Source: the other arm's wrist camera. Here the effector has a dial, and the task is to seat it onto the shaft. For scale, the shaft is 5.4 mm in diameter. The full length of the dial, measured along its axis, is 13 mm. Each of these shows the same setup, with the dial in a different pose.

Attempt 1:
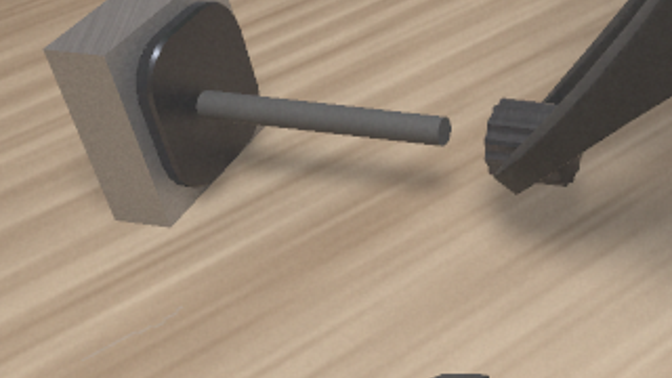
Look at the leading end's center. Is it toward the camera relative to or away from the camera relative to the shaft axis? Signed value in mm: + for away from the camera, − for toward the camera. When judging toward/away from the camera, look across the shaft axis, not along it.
0
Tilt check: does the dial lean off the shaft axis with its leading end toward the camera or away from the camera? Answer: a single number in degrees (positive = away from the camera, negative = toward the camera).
0.0

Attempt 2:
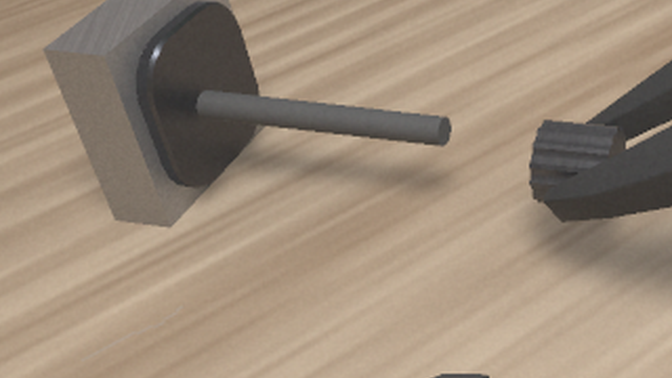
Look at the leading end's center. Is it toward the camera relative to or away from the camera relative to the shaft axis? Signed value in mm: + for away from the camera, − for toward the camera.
-4
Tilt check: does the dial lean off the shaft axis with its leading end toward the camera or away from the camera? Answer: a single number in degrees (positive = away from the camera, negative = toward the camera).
-3.4

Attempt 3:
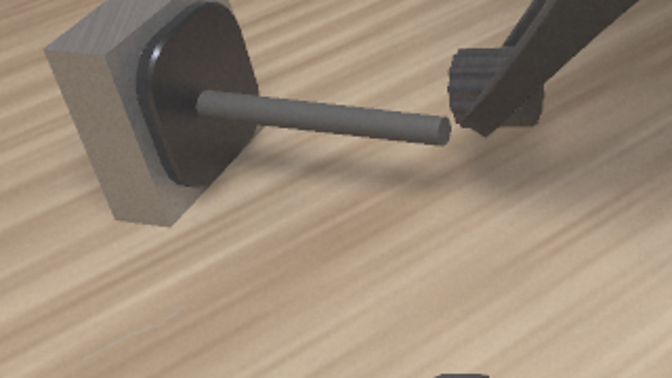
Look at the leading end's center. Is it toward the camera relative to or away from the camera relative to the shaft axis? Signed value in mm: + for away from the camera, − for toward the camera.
3
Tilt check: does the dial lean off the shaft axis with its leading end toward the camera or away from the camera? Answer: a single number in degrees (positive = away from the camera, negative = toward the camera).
-3.4

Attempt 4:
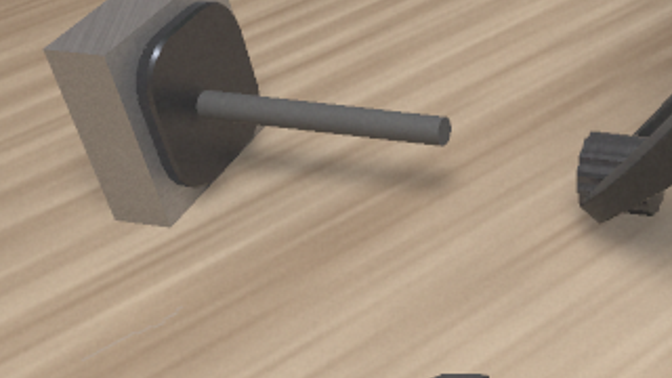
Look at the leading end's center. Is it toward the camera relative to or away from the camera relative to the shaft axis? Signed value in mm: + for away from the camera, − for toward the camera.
11
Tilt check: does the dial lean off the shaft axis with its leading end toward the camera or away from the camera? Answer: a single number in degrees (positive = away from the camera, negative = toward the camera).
0.0

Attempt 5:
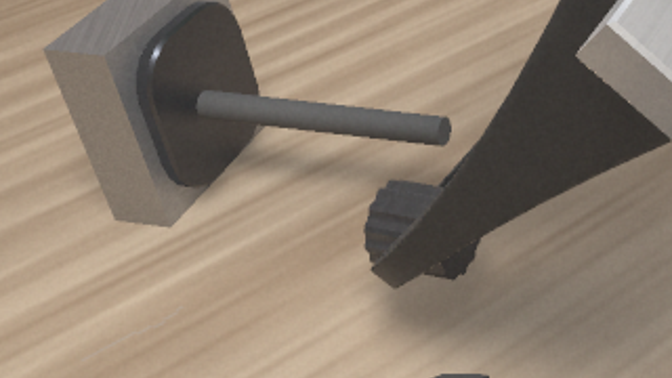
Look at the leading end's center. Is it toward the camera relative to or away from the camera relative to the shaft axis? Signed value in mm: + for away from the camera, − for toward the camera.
-18
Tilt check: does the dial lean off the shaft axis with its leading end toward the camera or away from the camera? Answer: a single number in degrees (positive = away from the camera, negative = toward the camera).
3.1

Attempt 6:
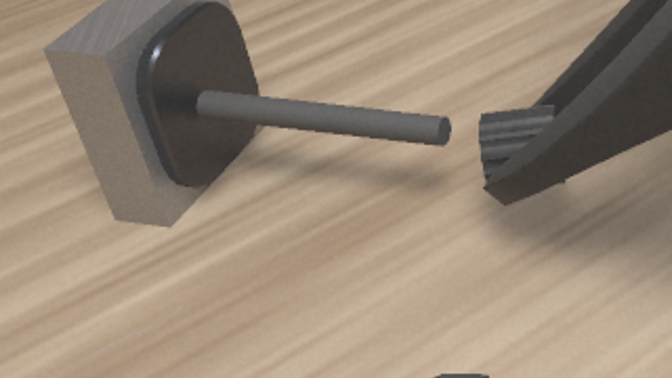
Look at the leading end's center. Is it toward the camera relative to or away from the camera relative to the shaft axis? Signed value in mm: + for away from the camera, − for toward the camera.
2
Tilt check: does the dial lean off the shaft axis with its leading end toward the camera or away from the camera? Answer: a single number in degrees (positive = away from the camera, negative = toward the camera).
-12.6

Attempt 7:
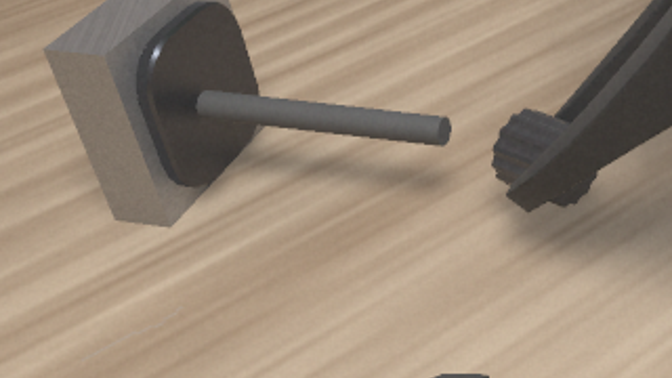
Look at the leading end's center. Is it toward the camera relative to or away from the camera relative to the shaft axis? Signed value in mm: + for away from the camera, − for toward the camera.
4
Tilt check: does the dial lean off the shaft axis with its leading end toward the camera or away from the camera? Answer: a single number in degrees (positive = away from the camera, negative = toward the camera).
15.5

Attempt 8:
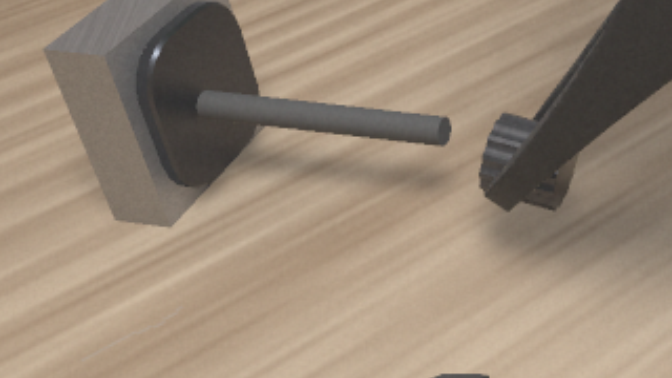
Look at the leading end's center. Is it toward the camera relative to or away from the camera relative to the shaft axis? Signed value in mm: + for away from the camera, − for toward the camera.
-3
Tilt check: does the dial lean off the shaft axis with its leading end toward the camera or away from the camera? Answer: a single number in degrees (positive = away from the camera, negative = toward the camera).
-7.6
